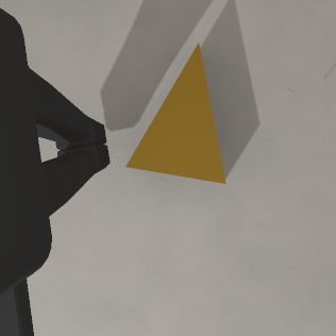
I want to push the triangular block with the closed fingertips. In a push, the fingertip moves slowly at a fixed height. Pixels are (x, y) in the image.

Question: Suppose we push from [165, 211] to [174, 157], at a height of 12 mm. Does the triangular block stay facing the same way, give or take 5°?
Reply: Yes.
